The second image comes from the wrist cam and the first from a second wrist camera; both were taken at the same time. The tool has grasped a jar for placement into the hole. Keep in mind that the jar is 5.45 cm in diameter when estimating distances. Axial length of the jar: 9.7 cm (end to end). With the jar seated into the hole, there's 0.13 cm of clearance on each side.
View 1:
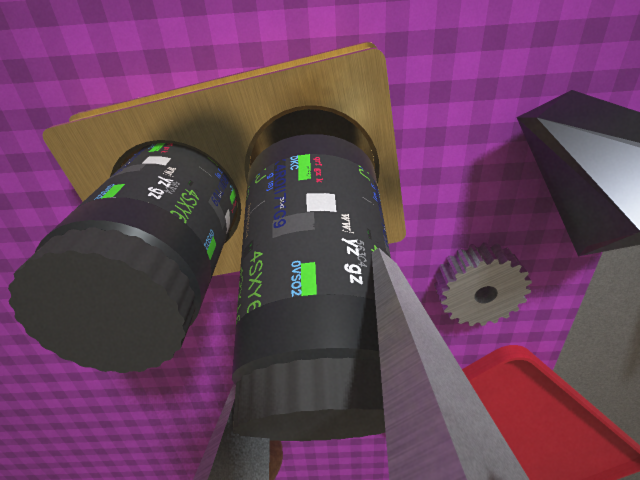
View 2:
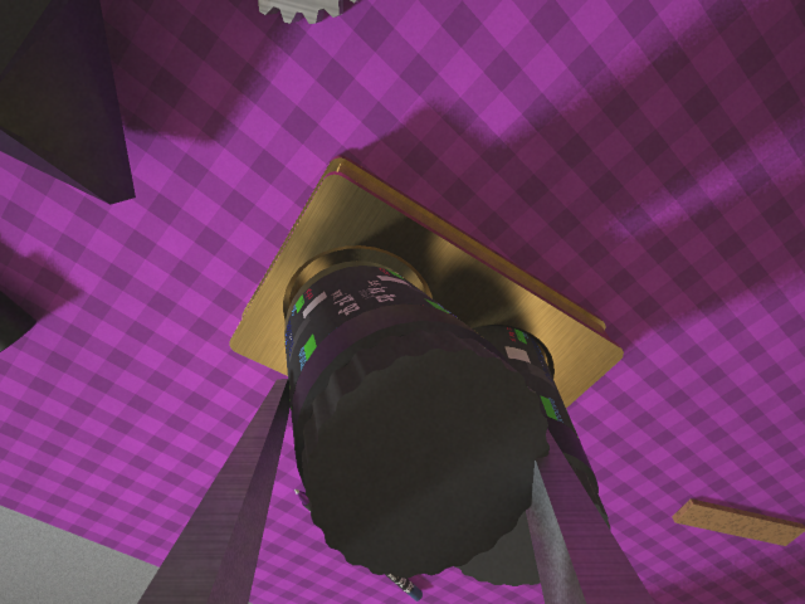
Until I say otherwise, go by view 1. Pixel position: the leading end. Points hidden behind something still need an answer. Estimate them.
(311, 181)
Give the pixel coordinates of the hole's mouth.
(312, 174)
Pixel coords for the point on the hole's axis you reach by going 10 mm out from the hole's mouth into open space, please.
(311, 183)
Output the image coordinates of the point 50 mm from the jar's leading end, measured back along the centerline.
(317, 283)
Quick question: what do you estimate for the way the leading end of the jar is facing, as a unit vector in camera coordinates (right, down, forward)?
[-0.05, -0.82, 0.57]
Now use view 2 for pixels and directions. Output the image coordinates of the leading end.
(355, 328)
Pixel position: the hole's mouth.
(359, 313)
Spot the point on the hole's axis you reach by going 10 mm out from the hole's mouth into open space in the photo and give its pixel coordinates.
(357, 328)
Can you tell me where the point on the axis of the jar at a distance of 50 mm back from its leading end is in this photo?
(384, 378)
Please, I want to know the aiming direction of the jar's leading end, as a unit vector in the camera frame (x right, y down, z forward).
[-0.26, -0.24, 0.94]
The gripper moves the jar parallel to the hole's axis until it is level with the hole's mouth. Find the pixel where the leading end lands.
(357, 315)
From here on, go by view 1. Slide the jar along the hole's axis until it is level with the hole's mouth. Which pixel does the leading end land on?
(312, 172)
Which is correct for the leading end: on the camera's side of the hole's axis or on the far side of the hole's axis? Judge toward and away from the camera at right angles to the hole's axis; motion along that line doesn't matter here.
Camera's side
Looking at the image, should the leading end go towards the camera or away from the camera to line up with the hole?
Away
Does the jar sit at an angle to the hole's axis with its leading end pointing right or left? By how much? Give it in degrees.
Left, 4°
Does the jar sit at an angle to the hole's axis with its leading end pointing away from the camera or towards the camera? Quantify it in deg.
Towards, 22°
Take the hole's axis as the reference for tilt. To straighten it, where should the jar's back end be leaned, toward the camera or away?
It should be leaned toward the camera.
